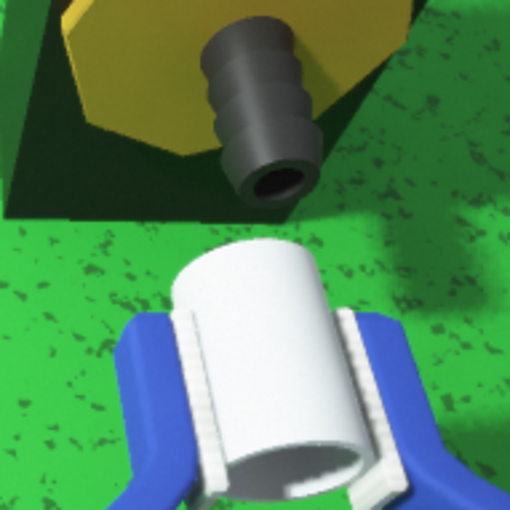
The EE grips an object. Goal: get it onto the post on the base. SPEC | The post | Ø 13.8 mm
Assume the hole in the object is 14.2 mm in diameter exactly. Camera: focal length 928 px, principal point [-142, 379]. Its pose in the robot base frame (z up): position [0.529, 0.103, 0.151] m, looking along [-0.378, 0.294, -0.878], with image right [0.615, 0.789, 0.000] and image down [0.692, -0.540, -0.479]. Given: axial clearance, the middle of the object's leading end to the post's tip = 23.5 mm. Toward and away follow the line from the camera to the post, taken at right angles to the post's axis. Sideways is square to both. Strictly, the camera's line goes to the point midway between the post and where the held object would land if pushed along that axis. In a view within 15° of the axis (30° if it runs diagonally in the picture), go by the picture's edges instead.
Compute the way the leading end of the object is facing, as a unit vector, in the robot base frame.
[-0.79, 0.61, -0.02]

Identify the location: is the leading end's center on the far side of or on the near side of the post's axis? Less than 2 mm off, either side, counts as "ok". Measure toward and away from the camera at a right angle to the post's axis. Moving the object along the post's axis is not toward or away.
Near side

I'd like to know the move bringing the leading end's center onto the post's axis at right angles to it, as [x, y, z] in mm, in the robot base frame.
[8.1, 9.9, -9.7]

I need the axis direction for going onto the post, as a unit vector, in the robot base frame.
[-0.77, 0.64, 0.00]

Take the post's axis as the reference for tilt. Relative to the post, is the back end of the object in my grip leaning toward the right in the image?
Yes

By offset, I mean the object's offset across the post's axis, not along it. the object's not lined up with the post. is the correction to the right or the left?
to the right

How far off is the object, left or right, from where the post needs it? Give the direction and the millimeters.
6.9 mm left
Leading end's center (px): [241, 280]
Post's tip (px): [279, 184]
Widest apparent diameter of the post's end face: 84 px
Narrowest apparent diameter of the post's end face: 45 px
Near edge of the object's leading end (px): [231, 242]
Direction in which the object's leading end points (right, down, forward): [0.00, -0.87, 0.50]
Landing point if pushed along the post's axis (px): [211, 134]
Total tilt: 2°
